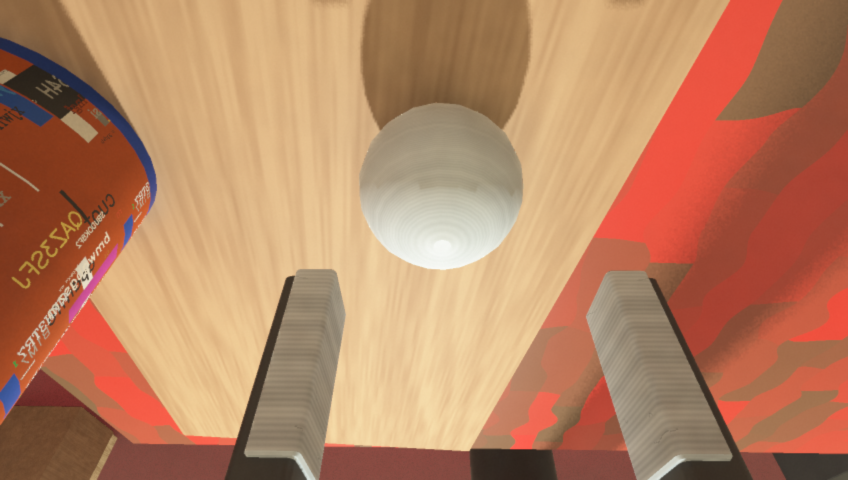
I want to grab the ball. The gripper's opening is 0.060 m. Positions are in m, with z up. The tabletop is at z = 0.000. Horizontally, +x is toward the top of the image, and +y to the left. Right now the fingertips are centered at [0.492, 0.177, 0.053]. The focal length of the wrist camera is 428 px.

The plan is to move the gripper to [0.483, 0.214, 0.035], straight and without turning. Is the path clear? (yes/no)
no

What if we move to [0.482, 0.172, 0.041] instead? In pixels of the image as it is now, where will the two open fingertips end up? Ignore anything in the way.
[372, 282] and [590, 283]

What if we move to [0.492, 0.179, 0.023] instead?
[351, 210] and [560, 211]

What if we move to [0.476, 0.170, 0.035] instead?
[381, 278] and [585, 279]

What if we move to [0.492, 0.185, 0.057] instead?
[307, 305] and [566, 306]
